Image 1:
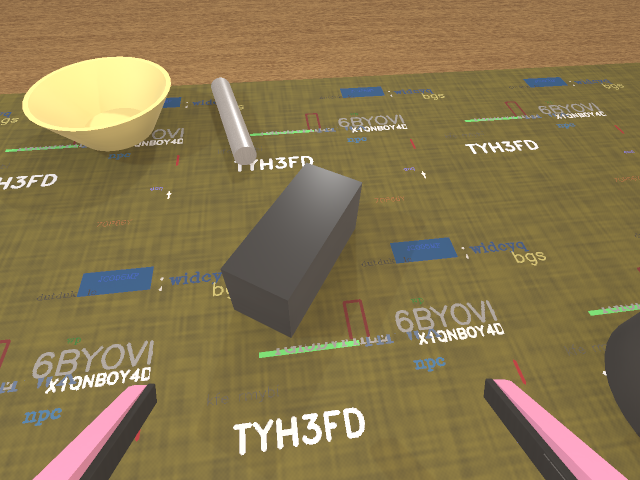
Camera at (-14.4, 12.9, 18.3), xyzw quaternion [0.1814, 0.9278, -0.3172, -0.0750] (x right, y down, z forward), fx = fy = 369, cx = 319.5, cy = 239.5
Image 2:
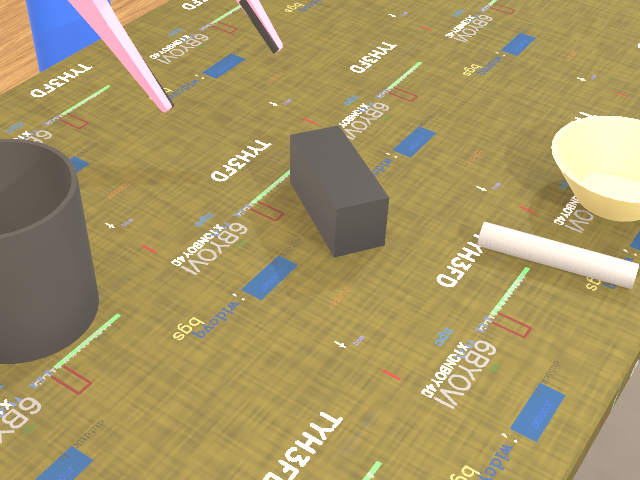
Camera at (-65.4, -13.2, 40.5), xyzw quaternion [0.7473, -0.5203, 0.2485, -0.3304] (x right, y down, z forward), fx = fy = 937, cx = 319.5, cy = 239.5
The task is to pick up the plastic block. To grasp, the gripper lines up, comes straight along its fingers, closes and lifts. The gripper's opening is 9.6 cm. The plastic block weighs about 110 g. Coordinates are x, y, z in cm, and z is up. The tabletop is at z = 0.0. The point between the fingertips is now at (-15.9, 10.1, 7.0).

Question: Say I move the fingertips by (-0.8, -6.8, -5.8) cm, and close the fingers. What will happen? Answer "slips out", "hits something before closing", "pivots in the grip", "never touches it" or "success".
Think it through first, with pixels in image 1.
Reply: Open fingertips: (189, 292) and (373, 291)
Their height above the table: 1.3 cm
Way in: clear.
The fingers overlap it by 2.8 cm from their tips.
Width at the pads: 4.1 cm
Once gripped, the pads press on it about 10° from head-on.
Weight: about 110 g
Center of mass: (299, 245)
The pads can hold that.
Answer: success

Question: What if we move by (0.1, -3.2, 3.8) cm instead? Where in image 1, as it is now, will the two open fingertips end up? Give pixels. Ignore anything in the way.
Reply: (89, 229) and (458, 229)
